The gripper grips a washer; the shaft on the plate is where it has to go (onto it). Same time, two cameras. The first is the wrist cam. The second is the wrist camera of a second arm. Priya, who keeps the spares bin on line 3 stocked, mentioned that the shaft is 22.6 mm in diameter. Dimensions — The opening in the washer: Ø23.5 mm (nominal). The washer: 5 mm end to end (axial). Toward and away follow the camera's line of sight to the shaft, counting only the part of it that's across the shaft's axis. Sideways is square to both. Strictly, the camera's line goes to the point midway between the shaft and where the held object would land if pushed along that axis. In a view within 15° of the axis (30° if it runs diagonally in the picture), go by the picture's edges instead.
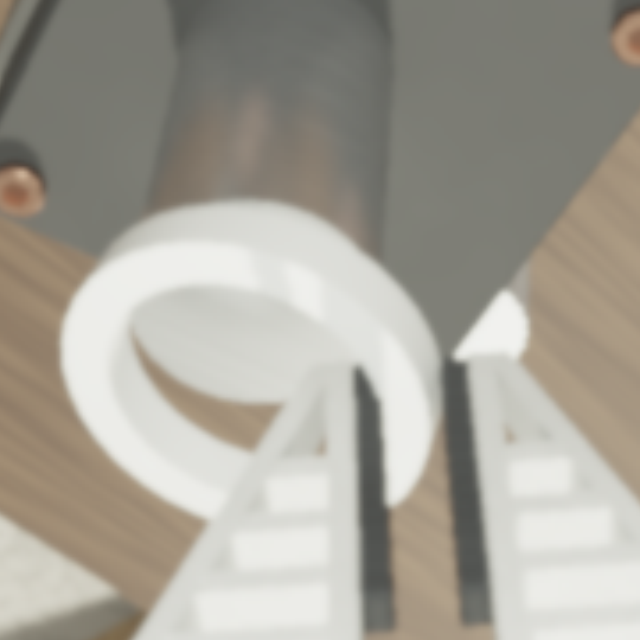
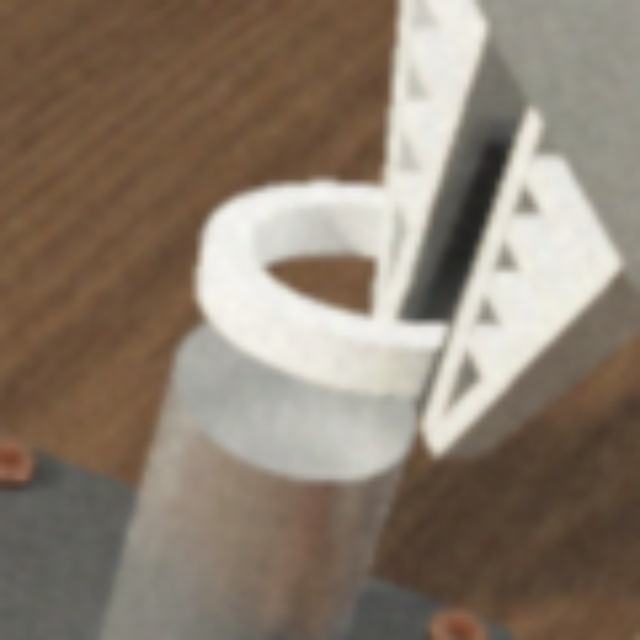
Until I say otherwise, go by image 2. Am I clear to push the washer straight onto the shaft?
No. Tilt the washer's rear end 7° right and 11° toward the camera, pivoting on its leading end. Shift the washer 4 mm left. Then push it straight on.
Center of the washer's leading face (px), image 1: x=262, y=356
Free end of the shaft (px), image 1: x=252, y=305
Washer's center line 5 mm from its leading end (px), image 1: x=243, y=396
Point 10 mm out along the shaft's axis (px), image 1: x=242, y=378
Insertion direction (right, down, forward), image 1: [0.03, -0.65, 0.76]
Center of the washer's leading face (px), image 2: x=371, y=312
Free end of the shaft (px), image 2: x=294, y=393
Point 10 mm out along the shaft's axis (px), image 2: x=319, y=311
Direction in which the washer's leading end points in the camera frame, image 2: [-0.07, 0.93, 0.35]
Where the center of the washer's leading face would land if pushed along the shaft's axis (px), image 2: x=340, y=409
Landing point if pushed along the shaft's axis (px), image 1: x=274, y=271
